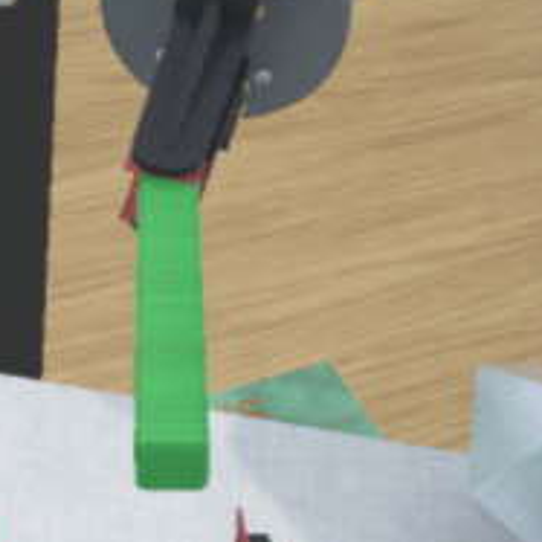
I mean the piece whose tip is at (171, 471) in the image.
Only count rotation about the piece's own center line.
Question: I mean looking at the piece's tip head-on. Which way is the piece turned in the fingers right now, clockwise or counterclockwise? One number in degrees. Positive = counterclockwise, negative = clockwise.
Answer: 6
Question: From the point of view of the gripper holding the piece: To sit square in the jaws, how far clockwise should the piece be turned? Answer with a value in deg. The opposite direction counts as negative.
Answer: -6
